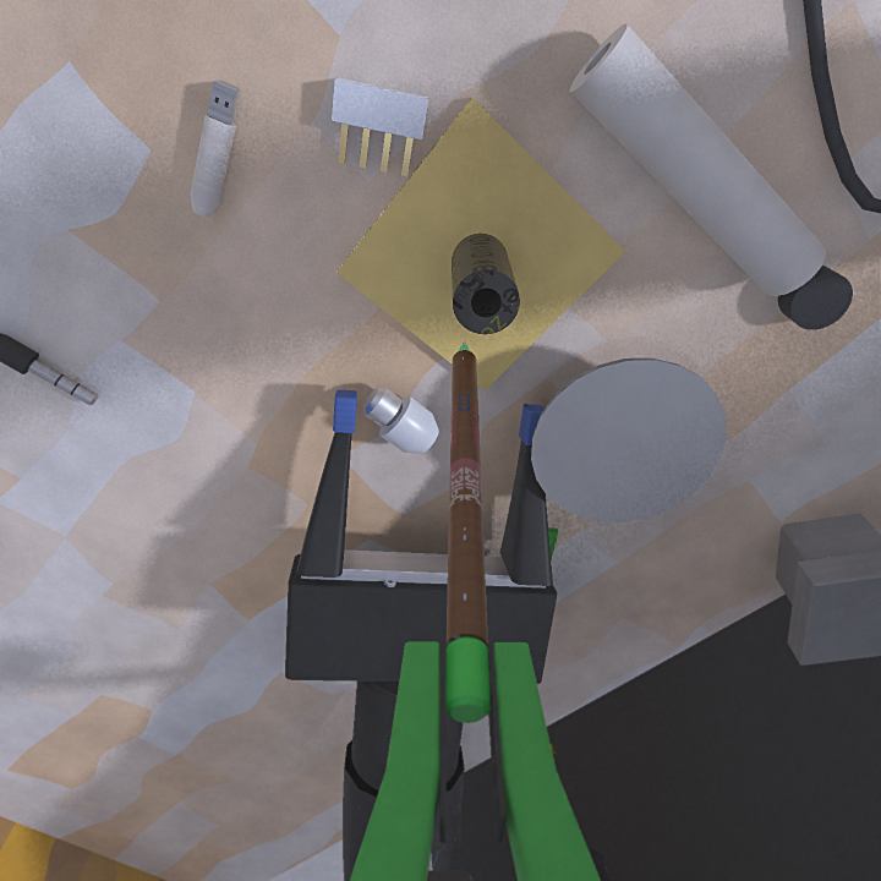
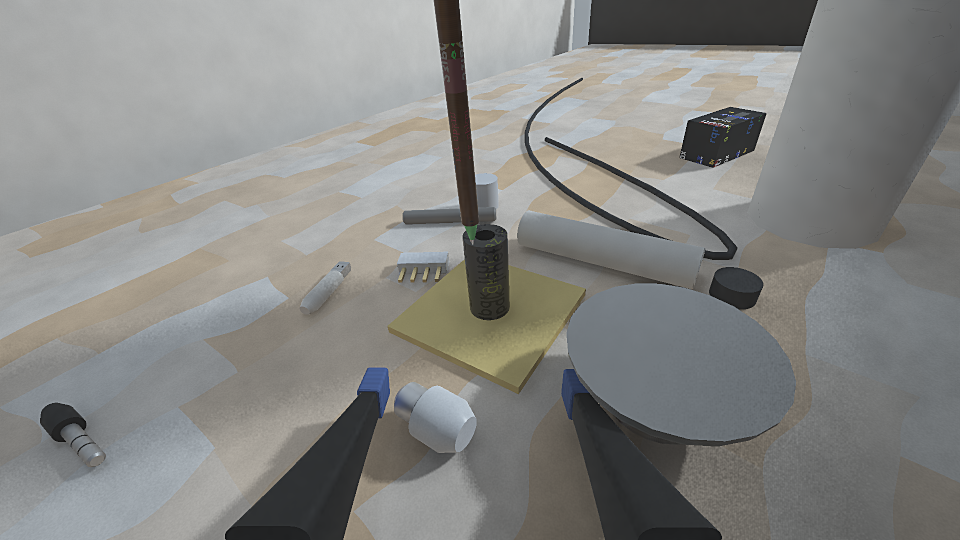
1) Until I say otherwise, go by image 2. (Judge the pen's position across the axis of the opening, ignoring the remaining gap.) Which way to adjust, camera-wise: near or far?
Far.
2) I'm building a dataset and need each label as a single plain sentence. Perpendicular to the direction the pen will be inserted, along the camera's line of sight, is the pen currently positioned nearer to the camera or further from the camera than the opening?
It is positioned nearer to the camera.
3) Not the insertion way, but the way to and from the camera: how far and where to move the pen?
13.6 mm farther from the camera
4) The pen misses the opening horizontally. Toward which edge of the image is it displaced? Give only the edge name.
left
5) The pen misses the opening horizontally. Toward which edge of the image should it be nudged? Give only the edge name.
right
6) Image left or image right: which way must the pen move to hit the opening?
Image right
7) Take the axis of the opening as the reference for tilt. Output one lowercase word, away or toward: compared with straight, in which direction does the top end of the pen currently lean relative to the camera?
toward
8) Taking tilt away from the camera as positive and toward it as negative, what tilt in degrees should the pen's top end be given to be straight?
+5°
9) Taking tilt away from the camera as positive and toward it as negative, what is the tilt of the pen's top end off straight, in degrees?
-5°
